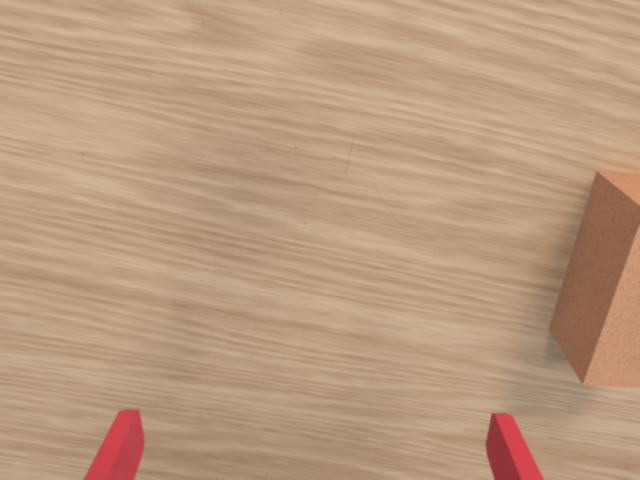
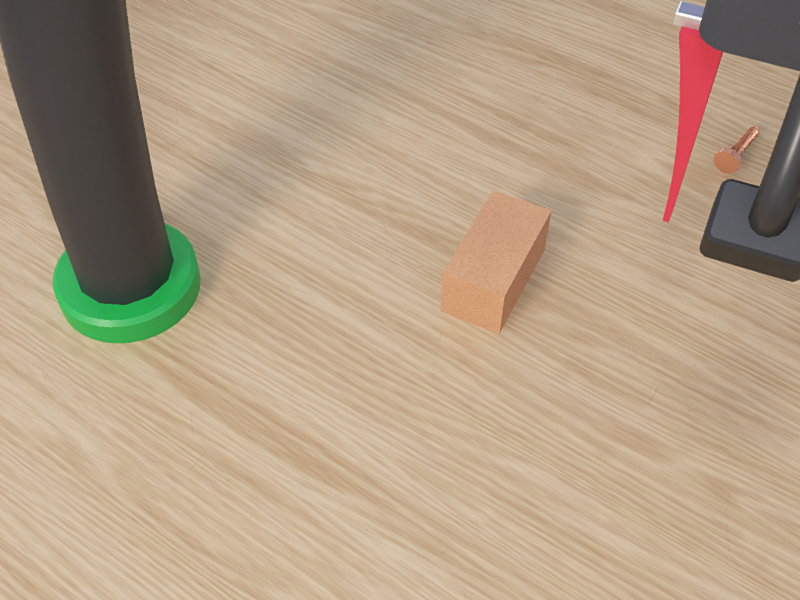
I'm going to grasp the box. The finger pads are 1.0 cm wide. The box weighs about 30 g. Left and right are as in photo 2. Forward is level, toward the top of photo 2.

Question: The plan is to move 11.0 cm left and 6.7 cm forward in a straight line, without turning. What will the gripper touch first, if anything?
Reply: Nothing
